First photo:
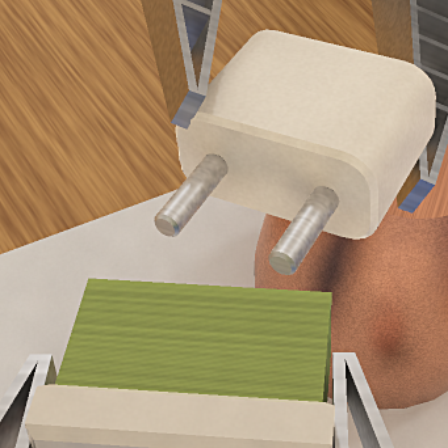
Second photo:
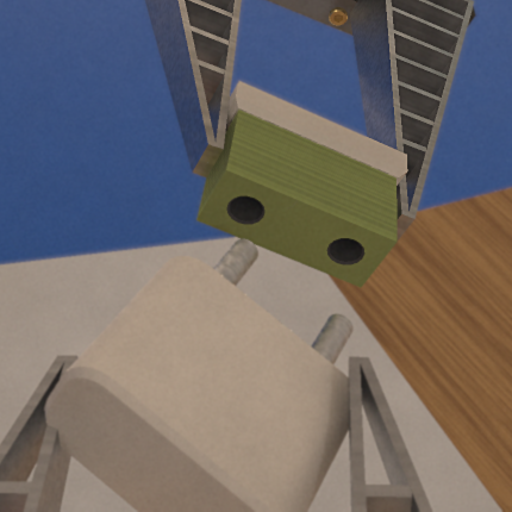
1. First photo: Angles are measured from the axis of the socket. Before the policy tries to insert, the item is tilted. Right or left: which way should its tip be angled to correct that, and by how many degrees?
Right, 21 degrees
